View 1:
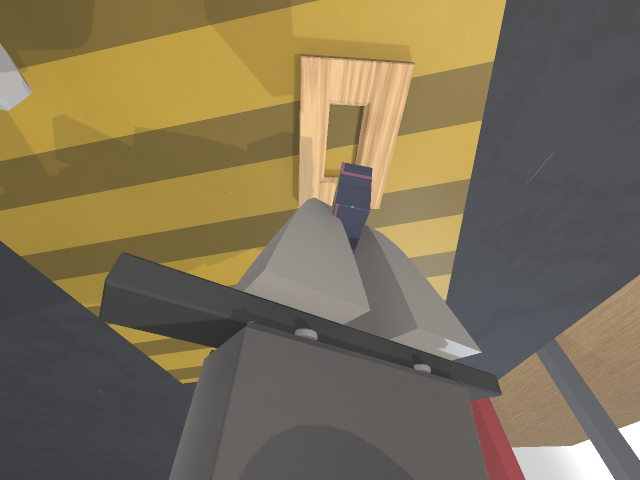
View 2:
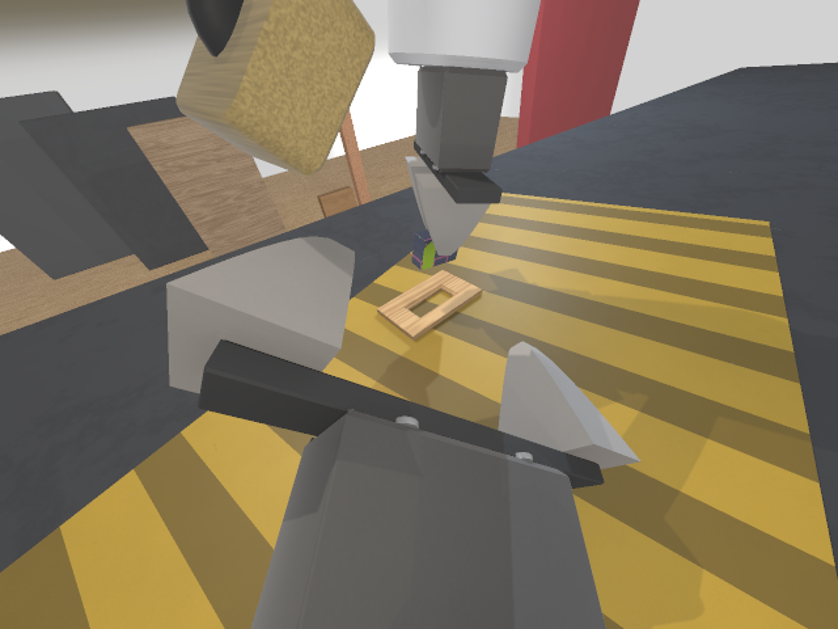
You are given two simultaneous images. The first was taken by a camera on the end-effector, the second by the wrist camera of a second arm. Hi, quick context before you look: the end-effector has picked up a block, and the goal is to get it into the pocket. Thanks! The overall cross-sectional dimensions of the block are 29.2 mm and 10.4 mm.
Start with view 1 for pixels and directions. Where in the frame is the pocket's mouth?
(342,146)
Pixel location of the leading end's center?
(348,196)
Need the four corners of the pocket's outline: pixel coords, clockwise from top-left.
(330,105), (365,107), (353,180), (324,179)
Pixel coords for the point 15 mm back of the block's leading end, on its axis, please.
(344,226)
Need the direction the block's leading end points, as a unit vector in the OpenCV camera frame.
[0.14, -0.77, 0.62]
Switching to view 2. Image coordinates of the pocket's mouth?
(431,300)
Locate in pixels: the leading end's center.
(434,261)
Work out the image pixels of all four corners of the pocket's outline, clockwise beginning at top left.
(407,307), (441,286), (454,293), (420,315)
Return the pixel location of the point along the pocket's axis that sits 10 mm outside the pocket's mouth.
(429,288)
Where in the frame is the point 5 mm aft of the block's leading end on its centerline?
(435,254)
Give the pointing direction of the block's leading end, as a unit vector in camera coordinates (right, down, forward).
[-0.13, 0.71, 0.70]
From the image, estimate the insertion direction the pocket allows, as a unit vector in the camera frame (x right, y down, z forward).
[0.12, 0.73, 0.68]
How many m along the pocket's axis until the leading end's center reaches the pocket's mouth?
0.029 m
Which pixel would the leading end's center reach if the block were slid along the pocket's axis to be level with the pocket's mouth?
(437,296)
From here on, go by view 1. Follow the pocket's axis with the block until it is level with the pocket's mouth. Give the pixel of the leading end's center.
(340,159)
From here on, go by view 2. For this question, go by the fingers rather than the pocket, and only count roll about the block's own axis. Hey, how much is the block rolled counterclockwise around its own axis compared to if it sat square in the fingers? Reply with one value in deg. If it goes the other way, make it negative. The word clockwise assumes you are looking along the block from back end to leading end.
+27
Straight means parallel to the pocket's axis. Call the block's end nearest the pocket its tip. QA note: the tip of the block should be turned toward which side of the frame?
Right
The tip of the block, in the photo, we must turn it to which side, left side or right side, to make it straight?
right
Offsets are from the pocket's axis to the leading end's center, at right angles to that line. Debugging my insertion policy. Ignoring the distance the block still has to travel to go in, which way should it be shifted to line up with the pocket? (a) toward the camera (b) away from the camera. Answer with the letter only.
a
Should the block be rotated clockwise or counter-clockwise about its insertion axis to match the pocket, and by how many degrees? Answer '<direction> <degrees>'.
counter-clockwise 4
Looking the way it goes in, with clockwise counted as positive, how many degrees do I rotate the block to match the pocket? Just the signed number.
-4
